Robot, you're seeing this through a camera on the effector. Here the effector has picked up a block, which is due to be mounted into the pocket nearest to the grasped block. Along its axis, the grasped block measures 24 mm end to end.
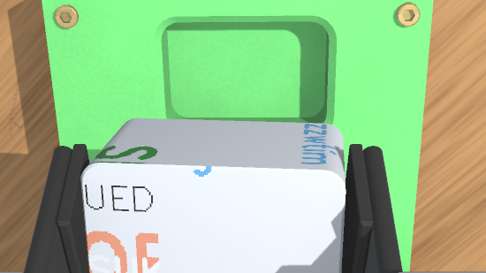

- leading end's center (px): (231, 189)
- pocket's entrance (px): (245, 80)
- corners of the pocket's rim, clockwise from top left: (159, 24), (330, 23), (326, 133), (166, 133)
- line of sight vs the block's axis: 21°
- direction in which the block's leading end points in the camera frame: [0.09, -0.41, 0.91]
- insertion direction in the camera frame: [0.03, -0.45, 0.89]
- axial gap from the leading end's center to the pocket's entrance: 63.3 mm
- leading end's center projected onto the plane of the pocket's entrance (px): (245, 85)

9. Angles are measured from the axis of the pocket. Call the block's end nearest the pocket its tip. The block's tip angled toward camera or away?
away

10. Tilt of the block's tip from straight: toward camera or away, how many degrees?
Away, 2°

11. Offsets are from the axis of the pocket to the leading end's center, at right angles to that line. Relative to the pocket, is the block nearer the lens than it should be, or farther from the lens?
Farther

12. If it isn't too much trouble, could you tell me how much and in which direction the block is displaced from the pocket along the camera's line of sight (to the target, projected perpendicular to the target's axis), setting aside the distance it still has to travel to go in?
1.2 mm away from the camera

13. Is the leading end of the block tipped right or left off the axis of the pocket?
right

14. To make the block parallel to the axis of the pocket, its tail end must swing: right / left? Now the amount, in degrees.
right, 4°

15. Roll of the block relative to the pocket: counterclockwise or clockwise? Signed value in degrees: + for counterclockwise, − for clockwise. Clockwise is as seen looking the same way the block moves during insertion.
-1
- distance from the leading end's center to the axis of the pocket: 1.2 mm
